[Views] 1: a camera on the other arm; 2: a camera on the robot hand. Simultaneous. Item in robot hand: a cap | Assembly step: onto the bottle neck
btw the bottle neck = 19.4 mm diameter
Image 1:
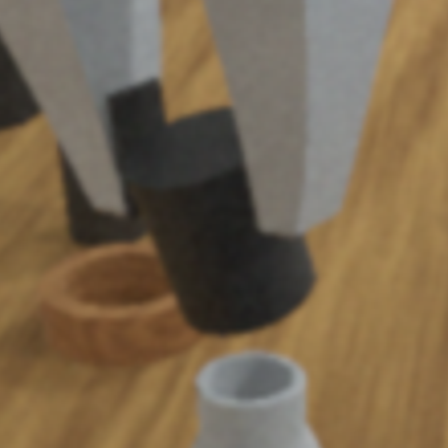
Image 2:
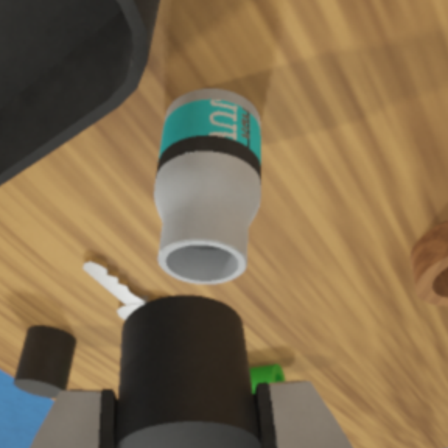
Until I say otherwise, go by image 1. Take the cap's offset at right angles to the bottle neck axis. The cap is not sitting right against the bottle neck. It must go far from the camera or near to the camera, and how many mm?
Far from the camera, by 3.5 mm.

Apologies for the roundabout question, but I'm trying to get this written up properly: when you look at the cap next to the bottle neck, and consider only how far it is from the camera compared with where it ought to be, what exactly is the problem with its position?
It's too close to the camera

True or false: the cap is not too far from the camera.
True

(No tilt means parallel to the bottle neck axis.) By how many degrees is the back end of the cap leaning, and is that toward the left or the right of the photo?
14.2°, toward the left.

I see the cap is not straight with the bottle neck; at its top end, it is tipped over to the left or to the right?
It is tipped to the left.

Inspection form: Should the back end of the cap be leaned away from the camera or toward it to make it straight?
The back end should be leaned 6.6° away from the camera.

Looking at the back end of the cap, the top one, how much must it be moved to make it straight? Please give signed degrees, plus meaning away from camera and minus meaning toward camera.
+6.6°

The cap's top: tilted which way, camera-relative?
Toward the camera.
